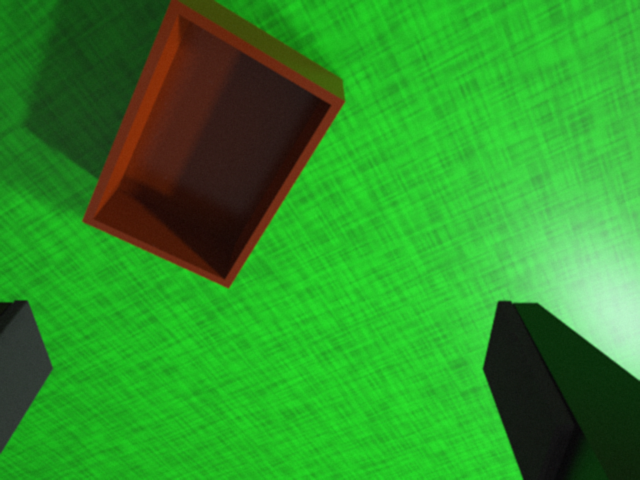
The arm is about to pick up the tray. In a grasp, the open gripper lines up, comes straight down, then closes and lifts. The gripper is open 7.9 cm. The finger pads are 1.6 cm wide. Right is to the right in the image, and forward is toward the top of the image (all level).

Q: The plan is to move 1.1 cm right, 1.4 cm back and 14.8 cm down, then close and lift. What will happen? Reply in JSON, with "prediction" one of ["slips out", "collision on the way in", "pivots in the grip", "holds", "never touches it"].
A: {"prediction": "holds"}

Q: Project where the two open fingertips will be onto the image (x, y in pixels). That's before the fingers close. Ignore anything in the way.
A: (233, 132) and (413, 132)

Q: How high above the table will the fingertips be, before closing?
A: 2.2 cm

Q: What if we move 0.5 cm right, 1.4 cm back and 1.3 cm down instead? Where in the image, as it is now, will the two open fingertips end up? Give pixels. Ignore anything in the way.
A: (112, 342) and (483, 343)

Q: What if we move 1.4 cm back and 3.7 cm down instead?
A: (125, 276) and (437, 277)

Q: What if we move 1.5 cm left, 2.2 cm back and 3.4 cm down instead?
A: (71, 309) and (379, 310)

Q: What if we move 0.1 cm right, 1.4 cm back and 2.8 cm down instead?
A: (116, 298) and (449, 298)
